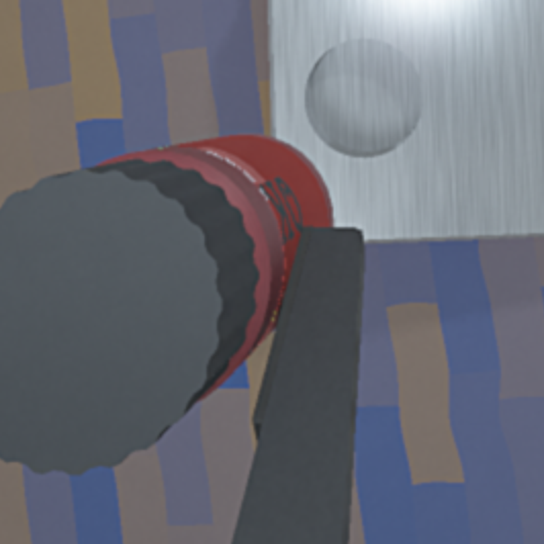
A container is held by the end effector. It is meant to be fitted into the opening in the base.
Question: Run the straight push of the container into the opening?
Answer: No. Tilt the container's tail end 9.6° down in the image, pivoting on its leading end. Shift the container 4 mm right and 4 mm up in the image. Then push it straight in.
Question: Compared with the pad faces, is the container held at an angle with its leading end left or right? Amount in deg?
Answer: left, 0.4°
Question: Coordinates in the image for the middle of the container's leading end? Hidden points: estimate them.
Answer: (246, 225)
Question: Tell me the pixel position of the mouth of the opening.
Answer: (363, 97)
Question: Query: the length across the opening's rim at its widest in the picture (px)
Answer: 120 px
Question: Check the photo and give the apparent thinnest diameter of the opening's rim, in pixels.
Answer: 118 px
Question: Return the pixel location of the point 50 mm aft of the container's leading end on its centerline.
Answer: (85, 313)
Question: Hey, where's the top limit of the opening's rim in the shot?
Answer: (364, 38)
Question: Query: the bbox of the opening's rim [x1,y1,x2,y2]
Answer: [304, 38, 422, 157]
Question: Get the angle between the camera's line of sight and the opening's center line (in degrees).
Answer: 13.5°
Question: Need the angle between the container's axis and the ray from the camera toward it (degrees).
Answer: 17.4°
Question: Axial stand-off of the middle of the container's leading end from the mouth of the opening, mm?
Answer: Hard to tell from nearly end-on: probably 61 to 83 mm. A look from the side would help.
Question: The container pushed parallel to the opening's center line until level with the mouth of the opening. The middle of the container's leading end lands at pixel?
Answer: (345, 116)
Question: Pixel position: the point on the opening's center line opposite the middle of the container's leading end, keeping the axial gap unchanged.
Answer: (277, 195)
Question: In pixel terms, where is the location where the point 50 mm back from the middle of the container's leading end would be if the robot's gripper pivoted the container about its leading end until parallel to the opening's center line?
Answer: (76, 414)
